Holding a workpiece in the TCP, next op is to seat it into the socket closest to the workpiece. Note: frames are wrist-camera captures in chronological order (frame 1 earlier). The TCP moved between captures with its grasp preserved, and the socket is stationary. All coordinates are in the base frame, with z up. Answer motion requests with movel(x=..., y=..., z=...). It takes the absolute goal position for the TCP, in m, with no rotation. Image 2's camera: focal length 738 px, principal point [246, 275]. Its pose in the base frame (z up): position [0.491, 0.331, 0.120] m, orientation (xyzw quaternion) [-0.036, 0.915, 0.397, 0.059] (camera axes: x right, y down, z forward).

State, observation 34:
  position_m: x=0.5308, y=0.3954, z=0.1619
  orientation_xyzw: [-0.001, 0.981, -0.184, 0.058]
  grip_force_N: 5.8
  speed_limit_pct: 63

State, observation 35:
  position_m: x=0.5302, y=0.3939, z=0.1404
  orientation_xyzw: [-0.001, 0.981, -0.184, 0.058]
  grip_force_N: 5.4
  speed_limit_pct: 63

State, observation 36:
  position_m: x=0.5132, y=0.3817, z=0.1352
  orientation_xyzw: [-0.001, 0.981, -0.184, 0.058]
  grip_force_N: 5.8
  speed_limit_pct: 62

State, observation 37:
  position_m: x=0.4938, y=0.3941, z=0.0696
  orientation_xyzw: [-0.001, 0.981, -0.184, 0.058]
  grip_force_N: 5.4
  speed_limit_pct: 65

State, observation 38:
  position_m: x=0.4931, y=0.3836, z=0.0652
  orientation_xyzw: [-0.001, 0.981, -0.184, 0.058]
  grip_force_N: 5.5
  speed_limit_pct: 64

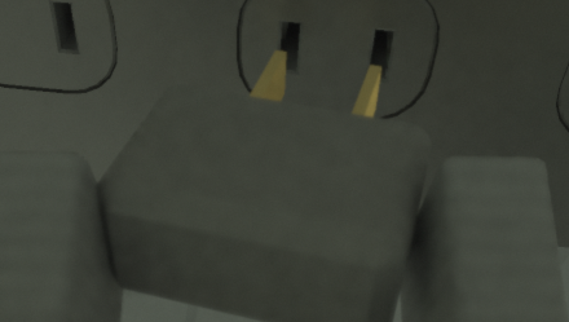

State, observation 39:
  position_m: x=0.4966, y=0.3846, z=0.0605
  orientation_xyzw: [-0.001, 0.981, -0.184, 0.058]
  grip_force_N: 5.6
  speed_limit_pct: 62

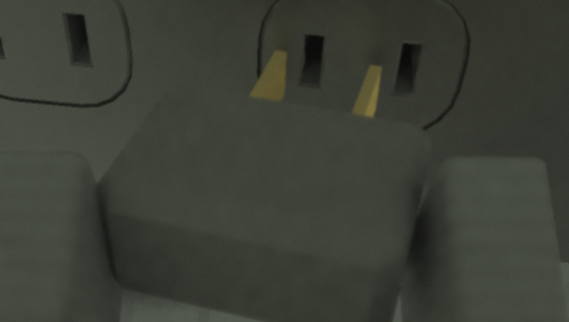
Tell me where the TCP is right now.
x=0.4966, y=0.3846, z=0.0605
